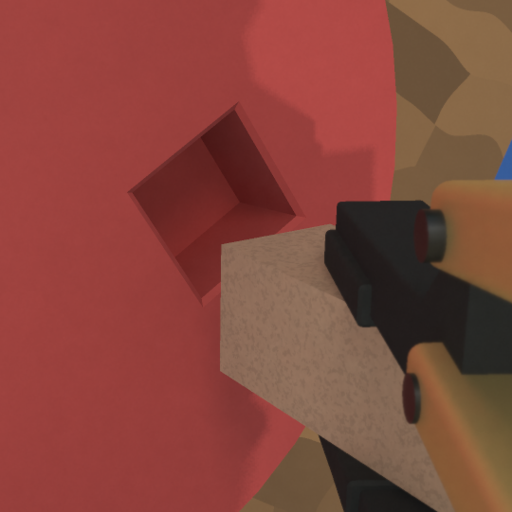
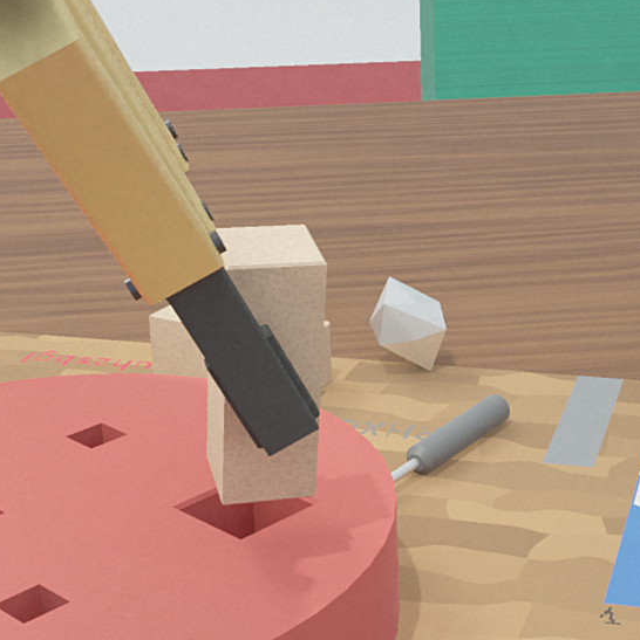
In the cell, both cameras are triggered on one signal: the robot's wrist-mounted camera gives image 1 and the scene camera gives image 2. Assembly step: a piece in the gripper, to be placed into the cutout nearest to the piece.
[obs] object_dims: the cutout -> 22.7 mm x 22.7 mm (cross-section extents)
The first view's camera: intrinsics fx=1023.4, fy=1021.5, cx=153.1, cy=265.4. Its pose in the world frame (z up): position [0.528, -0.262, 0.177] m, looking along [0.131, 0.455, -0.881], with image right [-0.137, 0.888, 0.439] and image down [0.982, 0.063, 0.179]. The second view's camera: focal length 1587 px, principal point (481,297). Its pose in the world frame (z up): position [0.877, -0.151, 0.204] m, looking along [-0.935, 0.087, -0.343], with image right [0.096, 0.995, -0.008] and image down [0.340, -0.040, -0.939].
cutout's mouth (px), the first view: (220,205)
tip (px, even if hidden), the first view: (273,295)
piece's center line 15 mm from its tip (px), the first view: (333,325)
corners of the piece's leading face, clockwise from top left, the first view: (222,246), (324,227), (319,340), (220,365)
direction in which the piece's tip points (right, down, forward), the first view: [-0.50, -0.27, 0.82]
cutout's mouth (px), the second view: (246,504)
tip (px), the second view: (260,477)
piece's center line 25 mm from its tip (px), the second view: (263,379)
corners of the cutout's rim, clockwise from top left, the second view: (177,506), (251,473), (315,501), (241,536)
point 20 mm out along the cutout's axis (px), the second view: (241,426)
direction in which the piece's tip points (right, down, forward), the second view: [-0.08, 0.90, 0.42]
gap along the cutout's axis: 13 mm
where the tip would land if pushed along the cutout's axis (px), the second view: (263,528)
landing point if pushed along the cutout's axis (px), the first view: (232,280)

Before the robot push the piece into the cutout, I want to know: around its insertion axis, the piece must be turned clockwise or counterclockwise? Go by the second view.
Counterclockwise

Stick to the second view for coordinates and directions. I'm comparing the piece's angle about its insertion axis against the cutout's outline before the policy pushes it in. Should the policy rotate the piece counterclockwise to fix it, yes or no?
Yes.

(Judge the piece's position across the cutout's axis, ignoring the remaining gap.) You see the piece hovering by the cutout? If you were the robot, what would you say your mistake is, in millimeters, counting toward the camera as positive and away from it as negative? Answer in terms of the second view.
+13 mm

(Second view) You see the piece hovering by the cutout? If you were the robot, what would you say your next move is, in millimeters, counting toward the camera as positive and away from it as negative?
-13 mm

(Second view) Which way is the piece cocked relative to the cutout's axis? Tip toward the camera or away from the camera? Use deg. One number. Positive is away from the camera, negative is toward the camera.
6

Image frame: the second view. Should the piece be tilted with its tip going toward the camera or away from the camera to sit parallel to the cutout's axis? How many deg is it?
toward, 6 degrees

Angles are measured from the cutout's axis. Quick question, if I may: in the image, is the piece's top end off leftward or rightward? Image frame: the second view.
It is off 4° rightward.

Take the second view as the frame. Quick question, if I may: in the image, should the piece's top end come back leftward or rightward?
It should come back 4° leftward.

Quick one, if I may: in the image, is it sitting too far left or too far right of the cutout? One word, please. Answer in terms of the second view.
right

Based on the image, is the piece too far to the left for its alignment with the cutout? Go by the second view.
No

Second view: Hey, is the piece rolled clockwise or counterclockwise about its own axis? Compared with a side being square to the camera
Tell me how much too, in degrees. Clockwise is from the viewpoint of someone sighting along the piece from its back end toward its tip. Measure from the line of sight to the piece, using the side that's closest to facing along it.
counterclockwise, 12 degrees

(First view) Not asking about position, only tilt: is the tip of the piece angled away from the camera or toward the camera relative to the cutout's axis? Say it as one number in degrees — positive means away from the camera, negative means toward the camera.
-6

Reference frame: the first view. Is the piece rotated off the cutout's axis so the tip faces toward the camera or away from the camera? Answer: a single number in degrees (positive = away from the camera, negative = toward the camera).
-6

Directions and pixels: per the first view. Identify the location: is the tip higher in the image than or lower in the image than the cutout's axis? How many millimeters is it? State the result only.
lower, 11 mm
